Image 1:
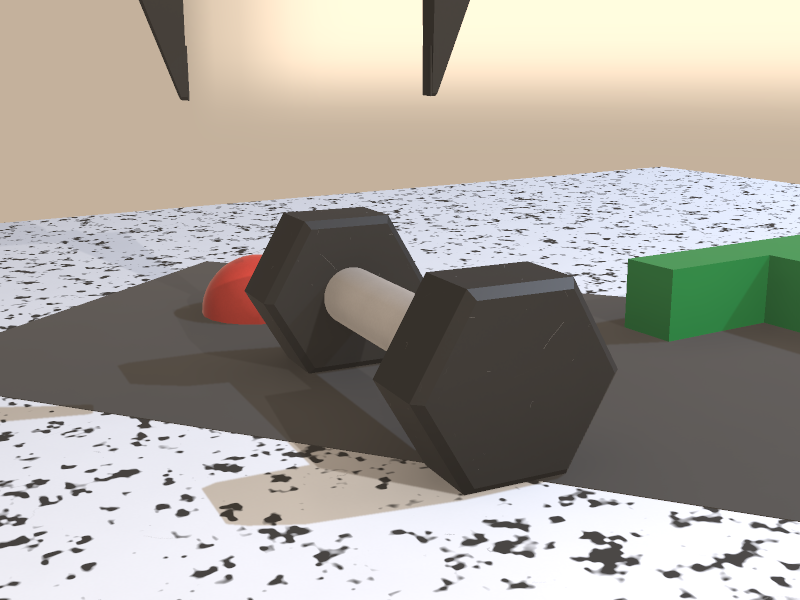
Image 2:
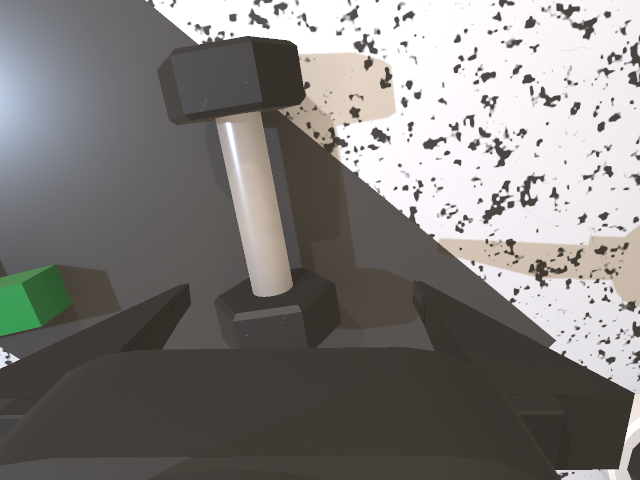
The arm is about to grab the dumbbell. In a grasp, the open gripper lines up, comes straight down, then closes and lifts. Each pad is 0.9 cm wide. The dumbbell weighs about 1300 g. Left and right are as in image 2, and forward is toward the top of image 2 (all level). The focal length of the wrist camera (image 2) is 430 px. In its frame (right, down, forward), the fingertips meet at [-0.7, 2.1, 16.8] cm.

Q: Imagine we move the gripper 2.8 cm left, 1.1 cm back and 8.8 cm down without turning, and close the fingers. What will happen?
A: It swings in the fingers, since they grip too far from its center of mass.

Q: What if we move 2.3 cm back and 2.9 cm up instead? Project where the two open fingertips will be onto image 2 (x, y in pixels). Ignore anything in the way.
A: [170, 388] and [425, 385]

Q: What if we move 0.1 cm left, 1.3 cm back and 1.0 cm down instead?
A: [195, 313] and [403, 310]

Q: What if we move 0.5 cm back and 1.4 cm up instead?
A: [180, 322] and [419, 319]

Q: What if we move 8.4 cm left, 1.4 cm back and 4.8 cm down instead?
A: [55, 282] and [225, 280]

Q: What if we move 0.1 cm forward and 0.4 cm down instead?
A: [192, 288] and [411, 285]

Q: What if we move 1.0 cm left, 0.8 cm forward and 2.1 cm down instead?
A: [181, 257] and [382, 255]

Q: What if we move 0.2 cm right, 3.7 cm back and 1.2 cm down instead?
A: [210, 361] and [407, 359]

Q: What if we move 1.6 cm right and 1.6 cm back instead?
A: [233, 330] and [451, 328]
